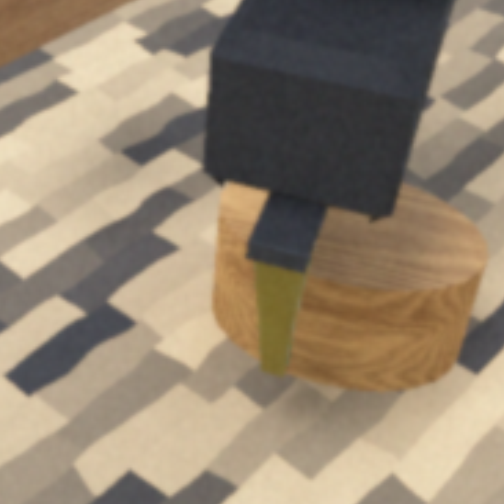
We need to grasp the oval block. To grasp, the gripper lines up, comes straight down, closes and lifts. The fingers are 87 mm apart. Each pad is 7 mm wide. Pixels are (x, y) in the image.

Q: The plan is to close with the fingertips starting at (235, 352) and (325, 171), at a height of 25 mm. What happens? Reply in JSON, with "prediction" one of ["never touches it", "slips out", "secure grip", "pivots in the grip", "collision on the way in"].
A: {"prediction": "secure grip"}
